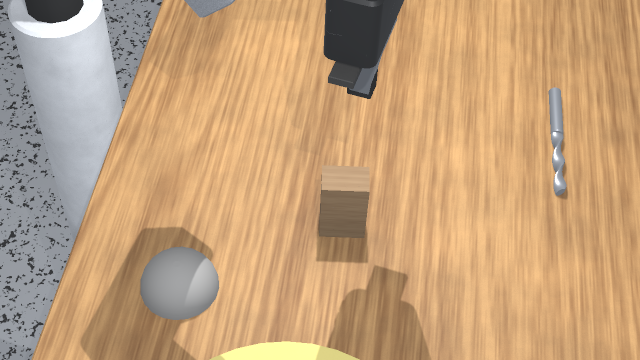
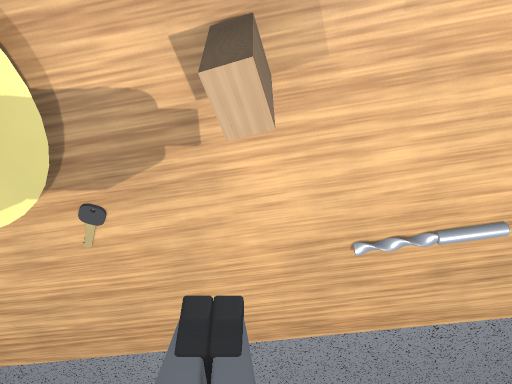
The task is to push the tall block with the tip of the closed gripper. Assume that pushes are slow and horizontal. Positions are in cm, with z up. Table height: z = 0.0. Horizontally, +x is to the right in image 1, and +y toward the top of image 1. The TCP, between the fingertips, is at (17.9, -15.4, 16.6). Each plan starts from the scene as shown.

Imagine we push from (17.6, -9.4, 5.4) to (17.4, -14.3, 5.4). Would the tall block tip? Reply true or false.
true

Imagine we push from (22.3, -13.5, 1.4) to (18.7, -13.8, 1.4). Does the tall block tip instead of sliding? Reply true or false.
false

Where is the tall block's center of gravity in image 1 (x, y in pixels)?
(343, 202)

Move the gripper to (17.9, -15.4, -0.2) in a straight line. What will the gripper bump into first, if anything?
The tall block

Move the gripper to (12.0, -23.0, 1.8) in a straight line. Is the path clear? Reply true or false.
true

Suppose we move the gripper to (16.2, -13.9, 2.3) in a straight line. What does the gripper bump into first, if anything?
The tall block
